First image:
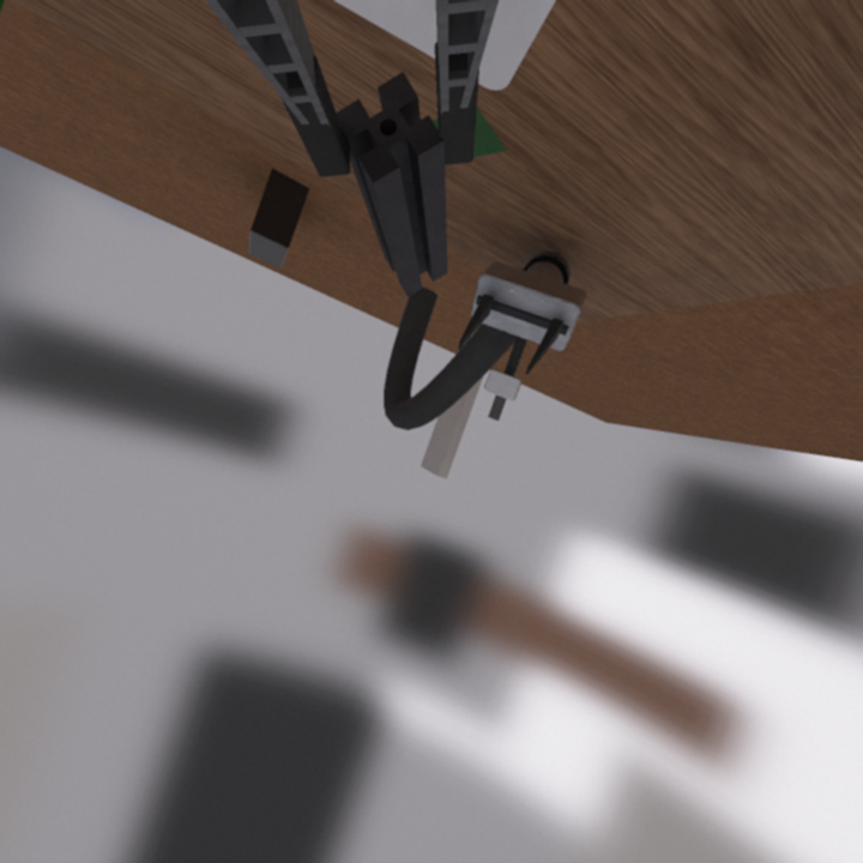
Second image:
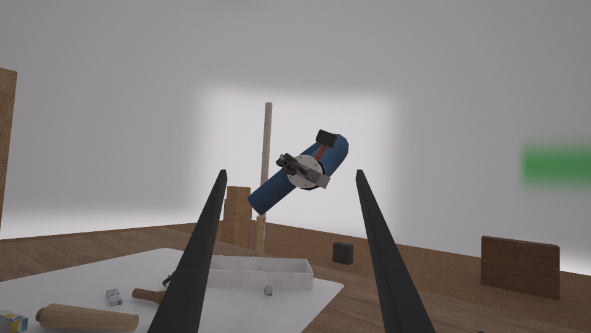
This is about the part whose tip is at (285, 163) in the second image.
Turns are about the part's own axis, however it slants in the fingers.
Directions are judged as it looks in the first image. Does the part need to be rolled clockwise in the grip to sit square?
Yes

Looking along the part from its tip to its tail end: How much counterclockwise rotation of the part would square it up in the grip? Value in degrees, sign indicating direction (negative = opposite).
26

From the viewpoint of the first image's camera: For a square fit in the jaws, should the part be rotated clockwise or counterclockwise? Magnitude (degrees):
Clockwise, 26 degrees

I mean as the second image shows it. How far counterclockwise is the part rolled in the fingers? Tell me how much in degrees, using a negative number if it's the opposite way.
-26
